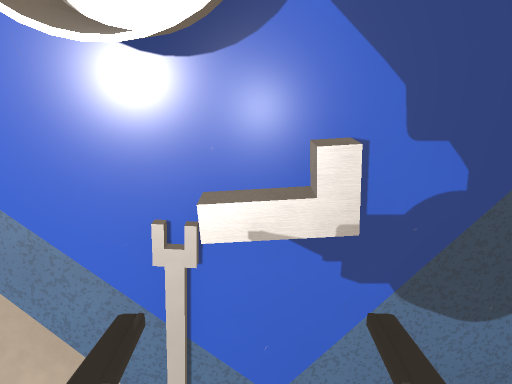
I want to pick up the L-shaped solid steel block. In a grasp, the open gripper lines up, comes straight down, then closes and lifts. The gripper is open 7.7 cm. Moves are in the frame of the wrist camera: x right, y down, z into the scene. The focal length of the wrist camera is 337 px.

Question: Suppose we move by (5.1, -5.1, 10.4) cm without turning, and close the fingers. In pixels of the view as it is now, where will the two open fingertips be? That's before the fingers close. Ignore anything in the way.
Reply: (274, 181) and (391, 181)

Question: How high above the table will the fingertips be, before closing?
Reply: 1.1 cm

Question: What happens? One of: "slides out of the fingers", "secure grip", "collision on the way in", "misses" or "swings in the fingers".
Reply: secure grip
